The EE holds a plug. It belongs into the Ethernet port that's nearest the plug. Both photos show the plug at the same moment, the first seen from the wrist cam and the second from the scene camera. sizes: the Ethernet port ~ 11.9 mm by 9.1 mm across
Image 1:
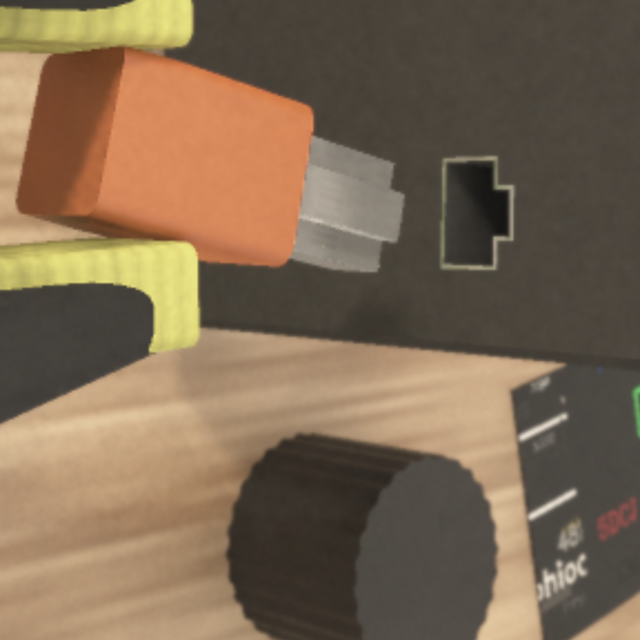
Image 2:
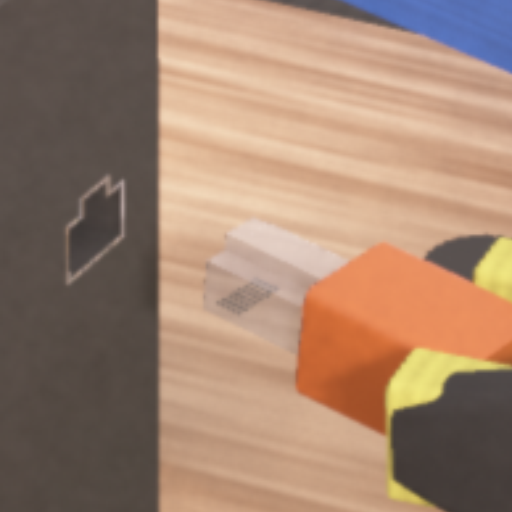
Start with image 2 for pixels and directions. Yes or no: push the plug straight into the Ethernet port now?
No. Tilt the plug's back end 8° toward the top of the picture and 5° to the far side, pivoting on its tip. Move the plug 0.9 mm toward the bottom of the picture and 1.0 mm to the near side. Then guide it straight in.
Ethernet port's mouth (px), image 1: [469, 213]
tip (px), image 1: [365, 217]
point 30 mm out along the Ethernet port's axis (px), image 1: [282, 197]
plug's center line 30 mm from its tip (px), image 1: [137, 151]
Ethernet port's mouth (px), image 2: [95, 231]
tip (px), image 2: [234, 264]
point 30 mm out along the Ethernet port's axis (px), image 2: [322, 299]
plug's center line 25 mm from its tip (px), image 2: [409, 349]
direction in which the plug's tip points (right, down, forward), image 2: [-0.82, -0.38, 0.43]
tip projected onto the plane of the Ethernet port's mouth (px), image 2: [101, 225]
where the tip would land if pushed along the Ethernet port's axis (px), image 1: [470, 225]
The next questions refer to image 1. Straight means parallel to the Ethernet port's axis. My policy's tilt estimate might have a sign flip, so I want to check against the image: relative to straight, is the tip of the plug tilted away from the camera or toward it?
The tip is tilted toward the camera.
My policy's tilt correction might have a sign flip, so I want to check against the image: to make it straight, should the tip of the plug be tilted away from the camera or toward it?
The tip should be tilted away from the camera.
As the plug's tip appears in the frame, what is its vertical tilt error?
Tip tilted down
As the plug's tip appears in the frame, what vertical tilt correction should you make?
Tip tilted up
